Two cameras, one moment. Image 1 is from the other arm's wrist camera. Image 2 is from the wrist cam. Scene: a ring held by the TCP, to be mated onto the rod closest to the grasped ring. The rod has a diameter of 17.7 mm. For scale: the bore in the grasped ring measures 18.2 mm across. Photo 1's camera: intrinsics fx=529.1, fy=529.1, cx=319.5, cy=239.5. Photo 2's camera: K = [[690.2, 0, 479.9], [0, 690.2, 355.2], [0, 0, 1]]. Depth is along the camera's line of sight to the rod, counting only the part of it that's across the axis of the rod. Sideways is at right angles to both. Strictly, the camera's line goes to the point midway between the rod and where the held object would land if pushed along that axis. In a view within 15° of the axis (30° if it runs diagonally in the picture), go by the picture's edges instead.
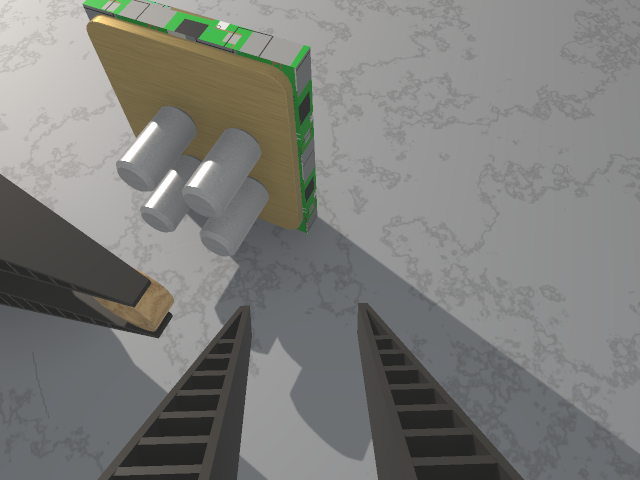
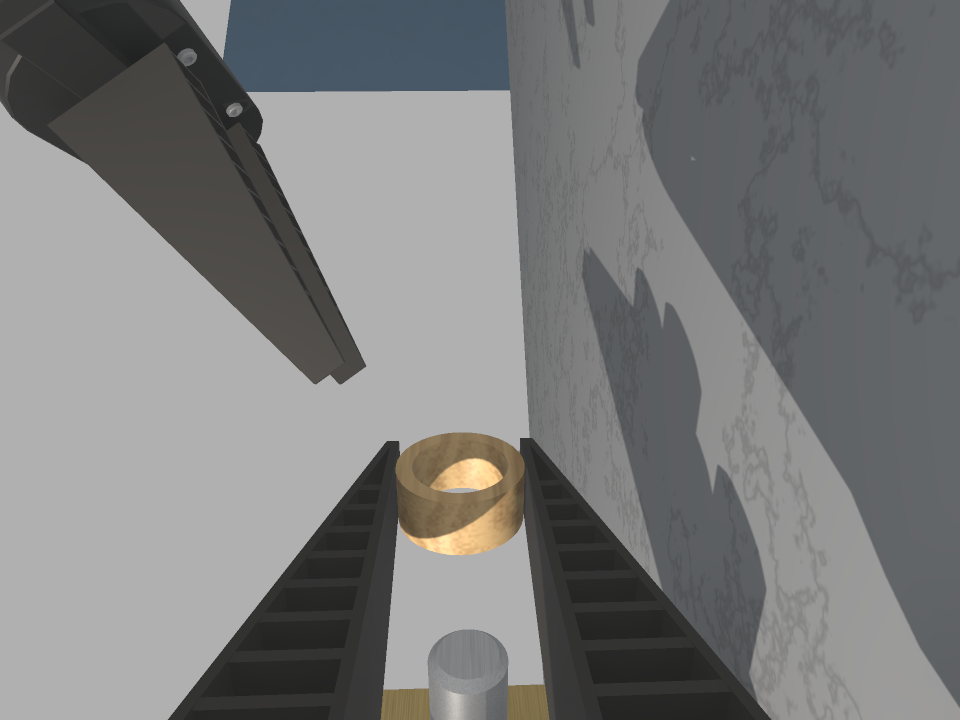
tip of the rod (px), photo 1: (199,205)
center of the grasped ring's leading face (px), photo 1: (143,283)
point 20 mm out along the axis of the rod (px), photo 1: (170,247)
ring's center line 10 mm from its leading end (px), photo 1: (126,308)
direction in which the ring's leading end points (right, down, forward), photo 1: [0.41, -0.78, 0.47]
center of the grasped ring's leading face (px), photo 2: (461,514)
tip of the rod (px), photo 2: (467,653)
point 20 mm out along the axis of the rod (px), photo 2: (466,581)
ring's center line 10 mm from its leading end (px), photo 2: (460,471)
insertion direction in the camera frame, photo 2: [0.00, 0.91, 0.40]
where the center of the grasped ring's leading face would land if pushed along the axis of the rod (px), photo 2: (463,653)
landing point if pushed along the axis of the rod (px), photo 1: (199,204)

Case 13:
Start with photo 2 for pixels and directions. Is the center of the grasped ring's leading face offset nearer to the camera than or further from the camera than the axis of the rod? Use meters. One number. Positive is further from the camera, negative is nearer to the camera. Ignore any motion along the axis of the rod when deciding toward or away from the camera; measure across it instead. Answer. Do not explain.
0.0000
